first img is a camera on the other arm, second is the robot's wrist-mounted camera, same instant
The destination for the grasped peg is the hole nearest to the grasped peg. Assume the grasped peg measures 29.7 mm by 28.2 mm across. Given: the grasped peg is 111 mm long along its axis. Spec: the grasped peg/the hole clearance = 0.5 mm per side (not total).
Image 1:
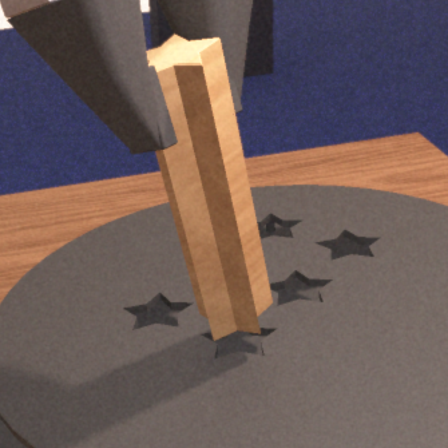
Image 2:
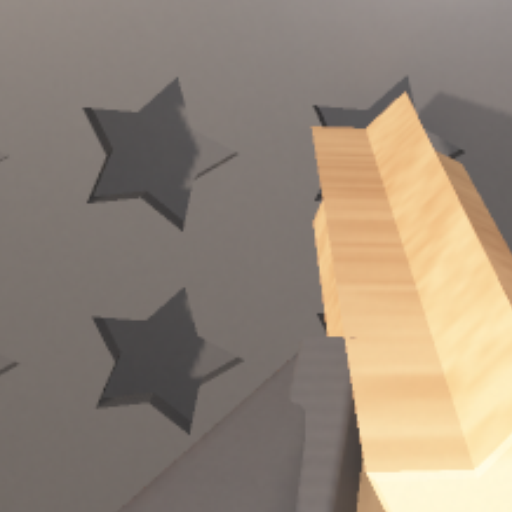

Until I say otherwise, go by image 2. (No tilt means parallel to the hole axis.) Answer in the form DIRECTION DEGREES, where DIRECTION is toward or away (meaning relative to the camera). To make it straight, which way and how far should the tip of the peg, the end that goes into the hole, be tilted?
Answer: toward 2.3
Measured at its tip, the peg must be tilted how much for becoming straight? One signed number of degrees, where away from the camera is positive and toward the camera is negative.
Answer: -2.3°
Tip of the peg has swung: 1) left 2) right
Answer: 1
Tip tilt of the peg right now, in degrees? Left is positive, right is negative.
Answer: +9.7°
